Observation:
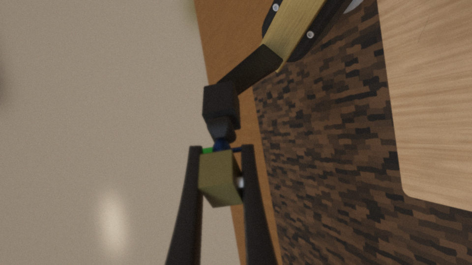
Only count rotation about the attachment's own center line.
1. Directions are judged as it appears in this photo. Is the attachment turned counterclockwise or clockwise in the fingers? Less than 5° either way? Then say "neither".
Counterclockwise
